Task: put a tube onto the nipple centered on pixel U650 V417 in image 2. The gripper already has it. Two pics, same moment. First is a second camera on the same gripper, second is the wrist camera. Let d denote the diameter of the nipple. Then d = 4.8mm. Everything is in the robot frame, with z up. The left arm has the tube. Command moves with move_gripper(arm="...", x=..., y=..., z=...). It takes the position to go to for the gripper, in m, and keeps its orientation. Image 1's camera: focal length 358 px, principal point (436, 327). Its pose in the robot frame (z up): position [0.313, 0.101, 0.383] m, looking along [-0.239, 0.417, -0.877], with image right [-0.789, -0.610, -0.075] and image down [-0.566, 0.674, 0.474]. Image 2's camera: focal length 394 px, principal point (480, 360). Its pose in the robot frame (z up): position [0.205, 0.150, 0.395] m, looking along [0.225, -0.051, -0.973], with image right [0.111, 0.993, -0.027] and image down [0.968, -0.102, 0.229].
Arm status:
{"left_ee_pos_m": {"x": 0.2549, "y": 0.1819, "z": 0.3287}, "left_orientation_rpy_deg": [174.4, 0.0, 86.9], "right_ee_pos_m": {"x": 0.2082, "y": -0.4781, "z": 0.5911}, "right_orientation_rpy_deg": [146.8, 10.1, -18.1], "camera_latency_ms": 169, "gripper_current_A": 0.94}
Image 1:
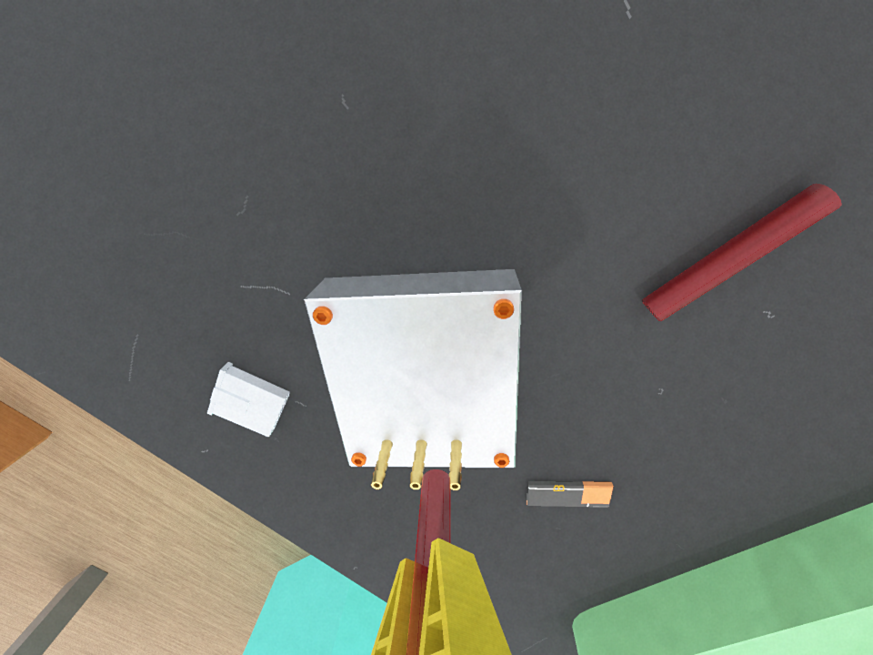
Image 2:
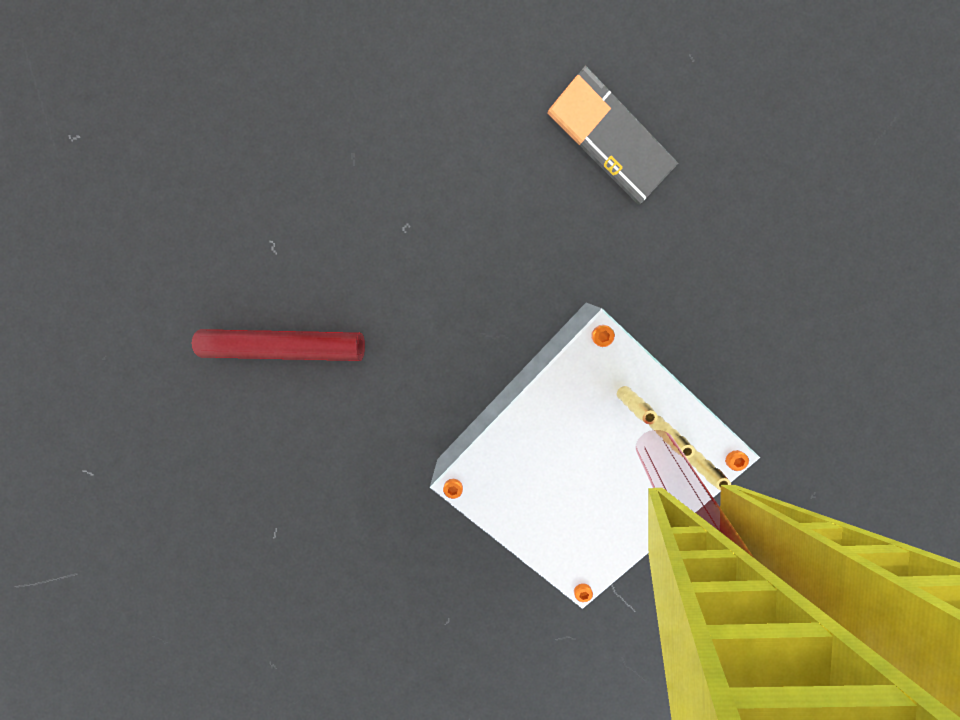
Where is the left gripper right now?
{"x": 0.2549, "y": 0.1819, "z": 0.3287}

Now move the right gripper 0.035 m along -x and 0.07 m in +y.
move_gripper(arm="right", x=0.1732, y=-0.4081, z=0.5911)

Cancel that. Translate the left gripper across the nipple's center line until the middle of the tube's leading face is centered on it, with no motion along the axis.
move_gripper(arm="left", x=0.2474, y=0.1811, z=0.3287)
